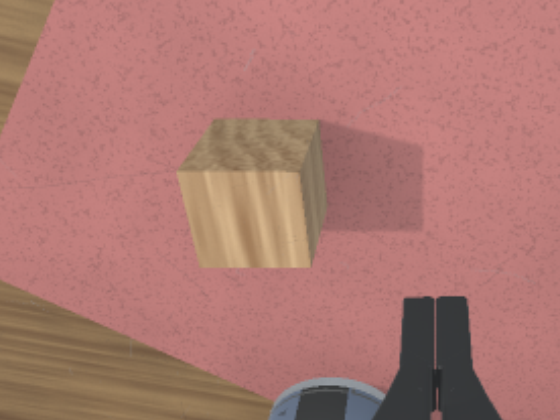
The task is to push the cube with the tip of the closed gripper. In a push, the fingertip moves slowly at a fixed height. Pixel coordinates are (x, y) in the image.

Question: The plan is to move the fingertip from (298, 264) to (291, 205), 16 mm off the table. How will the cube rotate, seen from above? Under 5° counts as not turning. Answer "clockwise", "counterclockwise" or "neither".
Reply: counterclockwise

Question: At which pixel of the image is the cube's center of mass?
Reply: (261, 191)

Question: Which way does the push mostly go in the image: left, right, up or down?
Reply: up
